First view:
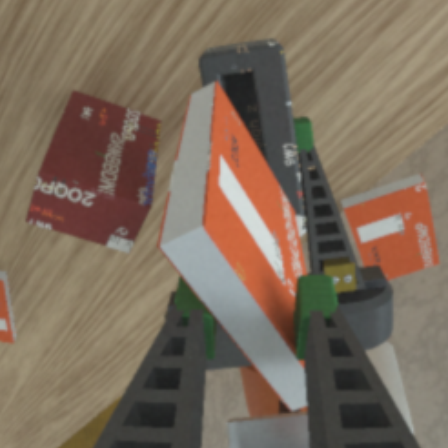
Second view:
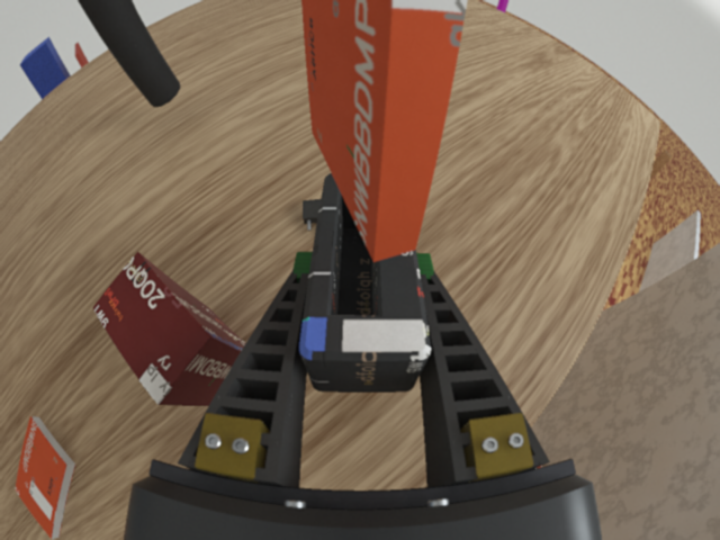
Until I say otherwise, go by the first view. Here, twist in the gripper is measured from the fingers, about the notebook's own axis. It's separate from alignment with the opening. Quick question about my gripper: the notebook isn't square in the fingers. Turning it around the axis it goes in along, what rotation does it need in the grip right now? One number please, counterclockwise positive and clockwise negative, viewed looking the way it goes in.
-28.7°

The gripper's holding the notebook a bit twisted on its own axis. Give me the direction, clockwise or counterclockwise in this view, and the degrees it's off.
Counterclockwise, 28.7°

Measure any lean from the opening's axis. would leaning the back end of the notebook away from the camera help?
no

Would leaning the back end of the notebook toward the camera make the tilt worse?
No

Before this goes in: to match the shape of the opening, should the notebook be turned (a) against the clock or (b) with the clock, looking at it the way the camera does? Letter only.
b

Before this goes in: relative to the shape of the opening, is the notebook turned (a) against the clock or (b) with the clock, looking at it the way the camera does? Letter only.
a

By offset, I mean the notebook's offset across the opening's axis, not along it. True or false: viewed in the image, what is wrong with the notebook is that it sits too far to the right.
False

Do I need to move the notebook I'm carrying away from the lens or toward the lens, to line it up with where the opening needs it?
I need to move it away from the lens.

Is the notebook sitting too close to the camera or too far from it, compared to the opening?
Too close
